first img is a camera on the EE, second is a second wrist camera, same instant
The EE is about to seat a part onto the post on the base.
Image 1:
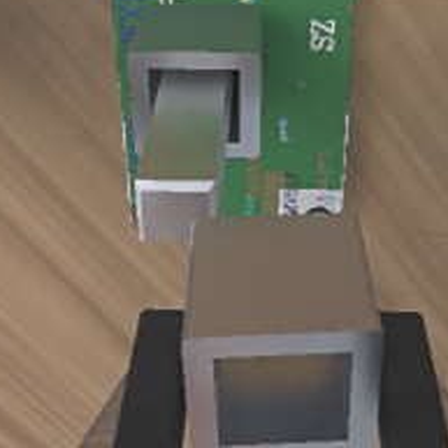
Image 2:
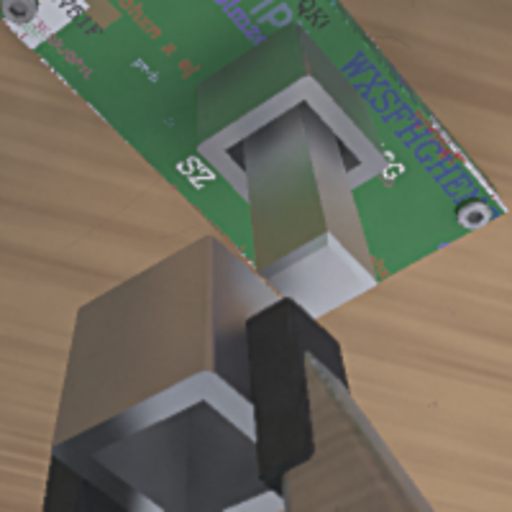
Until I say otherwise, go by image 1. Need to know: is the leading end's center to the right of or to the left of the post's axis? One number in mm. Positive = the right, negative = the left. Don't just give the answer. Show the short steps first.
Leading end at [276, 273], post at [175, 216]
Gap along the axis ≈ 3.0 mm
Pushed straight on, it lands at [276, 256]
Its miss has a component of 103.7 px to the right
Scale that way ≈ 6.69 px/mm
Offset = 103.7 / 6.69 = 15.5 mm
=> 15.5

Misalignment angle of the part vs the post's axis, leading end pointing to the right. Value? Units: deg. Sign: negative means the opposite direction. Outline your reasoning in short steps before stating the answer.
Leading end at [276, 273]
10 mm back along its center line: [280, 342]
If it were straight, that would be at [276, 343]
The difference has a component of 3.9 px to the right
At about 7.55 px/mm, that's 3.9 / 7.55 = 0.5 mm
Its tail end leans asin(0.5 / 10) = 3° that way, so its leading end points to the left
=> -3

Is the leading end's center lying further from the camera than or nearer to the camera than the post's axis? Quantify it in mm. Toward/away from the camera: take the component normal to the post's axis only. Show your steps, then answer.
Image 1: leading end at [276, 273], post at [175, 216]
Image 2: leading end at [197, 322], post at [318, 284]
Let g be the gap along the axis, d the offset away from image 1's camera, and s the offset to the right in image 1
s ≈ 15.5 mm
In image 1 it looks 5.4 mm out along the axis: 0.75 g + 0.66 d - 0.06 s = 5.4
In image 2 it looks 2.4 mm out along the axis: 0.77 g - 0.59 d + 0.25 s = 2.4
Solving: g = 2.9 mm, d = 6.3 mm
=> Further, 6.3 mm

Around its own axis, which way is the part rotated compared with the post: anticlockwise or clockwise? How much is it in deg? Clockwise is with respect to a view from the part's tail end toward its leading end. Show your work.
Across its leading end, its midline runs from [195, 277] to [355, 270]
Matched to the post, that would run from [195, 276] to [355, 271]
So it's rolled about 1° anticlockwise
=> Anticlockwise, 1°

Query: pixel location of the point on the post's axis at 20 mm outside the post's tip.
[150, 357]

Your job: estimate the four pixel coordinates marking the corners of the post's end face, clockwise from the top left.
[139, 190], [208, 191], [209, 242], [144, 241]

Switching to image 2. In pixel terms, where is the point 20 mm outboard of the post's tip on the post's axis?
[350, 444]

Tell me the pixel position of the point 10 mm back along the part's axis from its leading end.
[195, 400]

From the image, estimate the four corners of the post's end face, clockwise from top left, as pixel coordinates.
[267, 279], [327, 244], [370, 288], [310, 321]

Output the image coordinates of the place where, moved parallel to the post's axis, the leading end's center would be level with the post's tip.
[197, 302]

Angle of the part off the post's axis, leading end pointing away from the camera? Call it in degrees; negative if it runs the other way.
-2

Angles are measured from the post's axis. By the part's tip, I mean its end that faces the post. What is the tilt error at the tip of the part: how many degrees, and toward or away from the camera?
2° toward the camera

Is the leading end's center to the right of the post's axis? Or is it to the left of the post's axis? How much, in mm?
Left, 16.6 mm

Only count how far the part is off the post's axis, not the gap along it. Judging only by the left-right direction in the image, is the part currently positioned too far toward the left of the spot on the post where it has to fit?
Yes
